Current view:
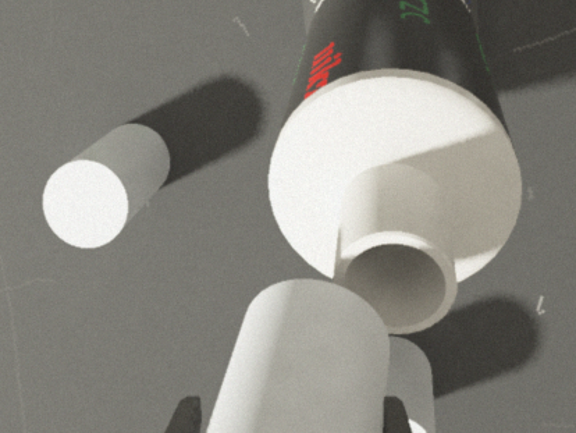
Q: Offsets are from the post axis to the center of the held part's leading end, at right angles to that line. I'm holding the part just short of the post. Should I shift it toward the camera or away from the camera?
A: I should shift it toward the camera.
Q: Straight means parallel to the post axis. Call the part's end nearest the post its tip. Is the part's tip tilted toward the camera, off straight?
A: Yes.
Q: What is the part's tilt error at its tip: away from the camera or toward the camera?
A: The tip is off by 3° toward the camera.
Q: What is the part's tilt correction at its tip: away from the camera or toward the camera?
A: The tip needs 3° away from the camera.
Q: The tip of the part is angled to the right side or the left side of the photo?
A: It is angled to the right side.
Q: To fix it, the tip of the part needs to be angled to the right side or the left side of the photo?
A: It needs to be angled to the left side.
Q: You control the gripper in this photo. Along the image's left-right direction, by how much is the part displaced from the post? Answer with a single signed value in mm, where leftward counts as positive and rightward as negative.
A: +10.6 mm
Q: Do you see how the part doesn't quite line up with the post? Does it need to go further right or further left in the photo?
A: It needs to go further right.
